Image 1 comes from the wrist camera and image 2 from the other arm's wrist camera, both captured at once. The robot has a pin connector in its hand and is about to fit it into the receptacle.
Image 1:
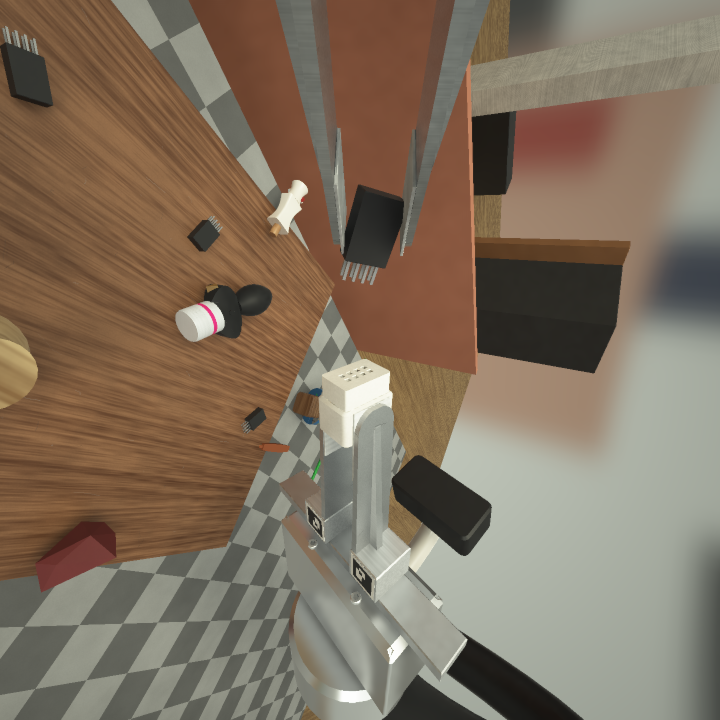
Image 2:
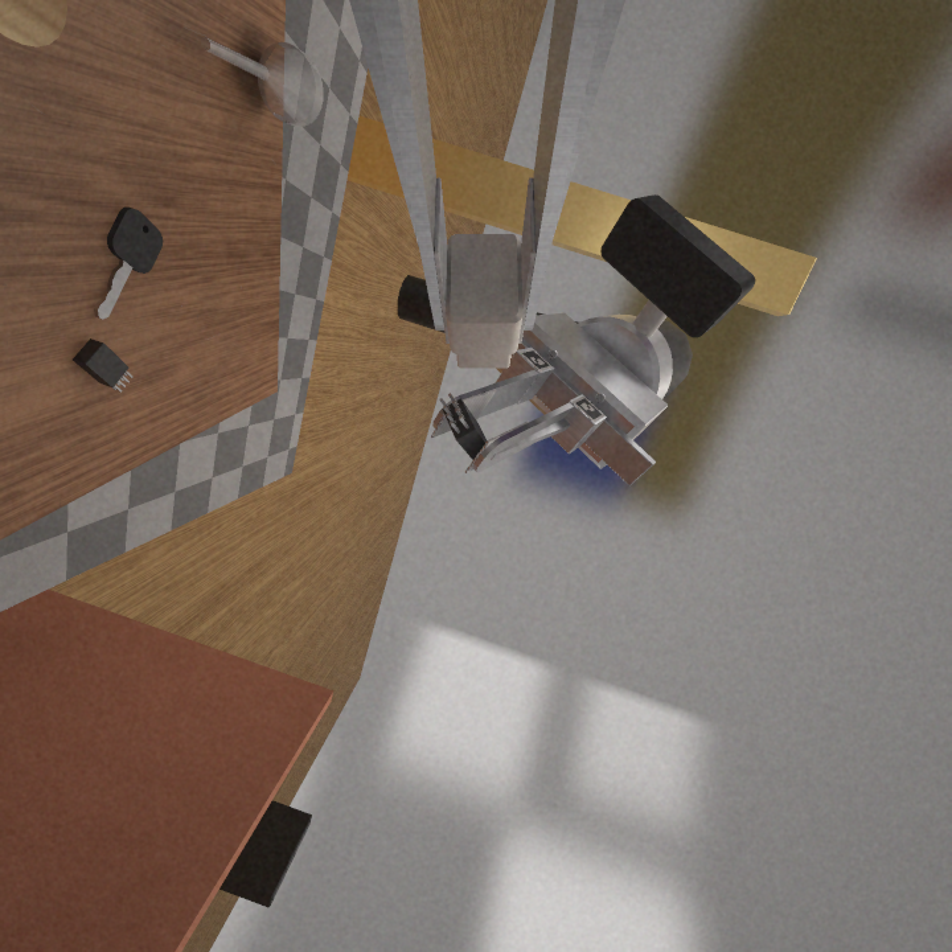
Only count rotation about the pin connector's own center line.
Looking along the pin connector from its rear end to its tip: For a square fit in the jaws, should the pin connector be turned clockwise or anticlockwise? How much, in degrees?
18° clockwise
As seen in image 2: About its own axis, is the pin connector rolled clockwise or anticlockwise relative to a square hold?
Clockwise
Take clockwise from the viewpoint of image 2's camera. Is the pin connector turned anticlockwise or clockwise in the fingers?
Clockwise
